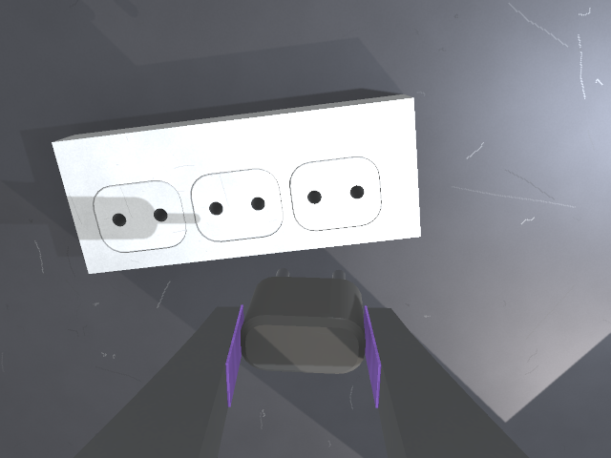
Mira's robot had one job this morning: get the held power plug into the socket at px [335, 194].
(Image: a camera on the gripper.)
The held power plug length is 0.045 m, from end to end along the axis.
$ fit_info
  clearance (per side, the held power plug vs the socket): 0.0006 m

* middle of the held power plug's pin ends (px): (310, 274)
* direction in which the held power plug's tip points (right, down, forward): [0.06, -0.35, 0.94]
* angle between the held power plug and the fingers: 3.9 deg
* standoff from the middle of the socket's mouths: 58.3 mm
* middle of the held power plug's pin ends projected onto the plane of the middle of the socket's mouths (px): (309, 221)
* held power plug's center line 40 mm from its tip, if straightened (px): (312, 334)

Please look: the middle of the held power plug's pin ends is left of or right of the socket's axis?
left

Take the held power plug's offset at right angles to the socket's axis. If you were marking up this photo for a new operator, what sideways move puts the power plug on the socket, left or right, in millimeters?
Right, 13.0 mm

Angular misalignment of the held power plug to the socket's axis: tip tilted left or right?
right

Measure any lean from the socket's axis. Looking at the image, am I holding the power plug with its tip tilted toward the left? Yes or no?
No

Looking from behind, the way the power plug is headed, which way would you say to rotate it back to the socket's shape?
Counterclockwise.

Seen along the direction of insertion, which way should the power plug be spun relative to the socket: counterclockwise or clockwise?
It should be spun counterclockwise.

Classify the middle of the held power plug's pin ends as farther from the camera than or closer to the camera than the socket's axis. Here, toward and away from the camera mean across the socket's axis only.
farther

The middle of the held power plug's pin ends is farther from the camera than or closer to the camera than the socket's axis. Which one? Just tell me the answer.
farther
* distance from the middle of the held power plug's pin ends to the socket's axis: 17.1 mm
